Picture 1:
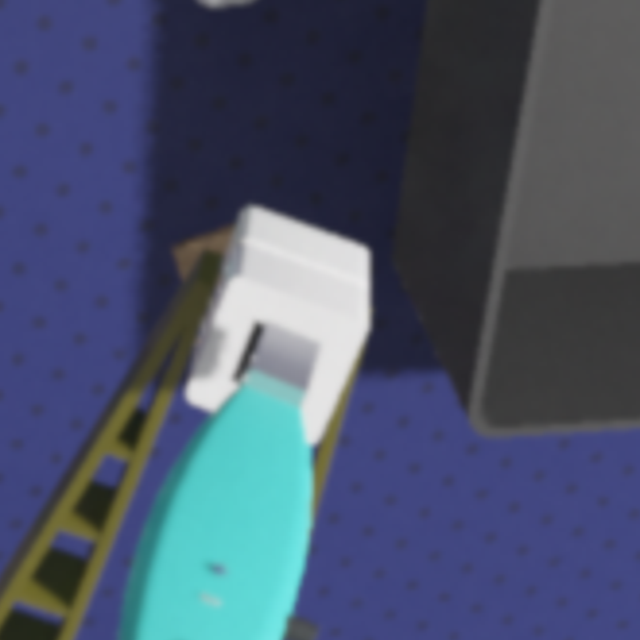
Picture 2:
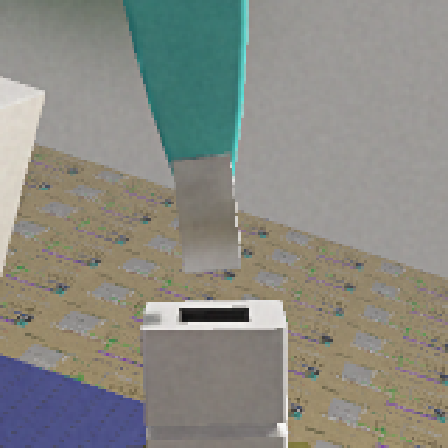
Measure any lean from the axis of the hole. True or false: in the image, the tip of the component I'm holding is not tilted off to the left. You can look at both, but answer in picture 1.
True
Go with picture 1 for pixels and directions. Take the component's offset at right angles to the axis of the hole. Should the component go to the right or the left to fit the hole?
It should go to the left.
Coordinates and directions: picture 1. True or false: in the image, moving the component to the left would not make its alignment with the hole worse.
True
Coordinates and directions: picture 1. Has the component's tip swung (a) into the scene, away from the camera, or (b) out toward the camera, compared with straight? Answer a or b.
b
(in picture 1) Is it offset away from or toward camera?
Toward
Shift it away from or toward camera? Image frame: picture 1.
Away
